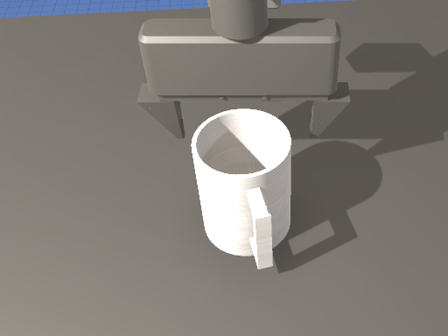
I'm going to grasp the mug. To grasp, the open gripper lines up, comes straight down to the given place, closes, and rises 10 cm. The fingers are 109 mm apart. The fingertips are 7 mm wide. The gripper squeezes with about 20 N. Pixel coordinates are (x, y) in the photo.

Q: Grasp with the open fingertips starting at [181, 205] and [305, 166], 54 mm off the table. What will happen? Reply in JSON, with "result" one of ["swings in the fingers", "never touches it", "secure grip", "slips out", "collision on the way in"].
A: {"result": "secure grip"}
